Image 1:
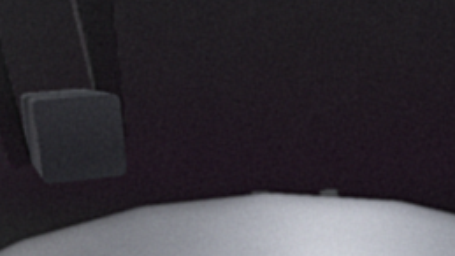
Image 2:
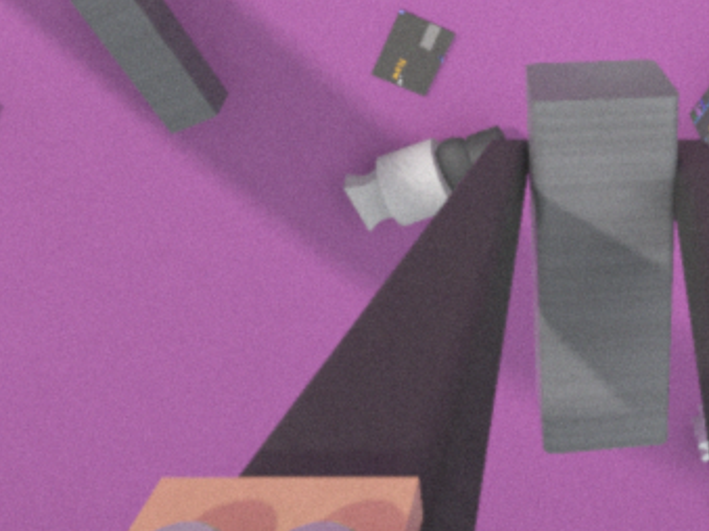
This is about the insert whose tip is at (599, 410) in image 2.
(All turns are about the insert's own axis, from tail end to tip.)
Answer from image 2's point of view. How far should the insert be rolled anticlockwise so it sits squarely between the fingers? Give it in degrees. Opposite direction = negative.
-7.3

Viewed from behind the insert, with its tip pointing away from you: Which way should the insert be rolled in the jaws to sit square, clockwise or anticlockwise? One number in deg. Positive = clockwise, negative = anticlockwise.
7.3

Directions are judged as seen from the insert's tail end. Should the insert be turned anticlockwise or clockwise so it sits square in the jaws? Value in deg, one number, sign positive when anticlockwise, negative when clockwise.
-7.3
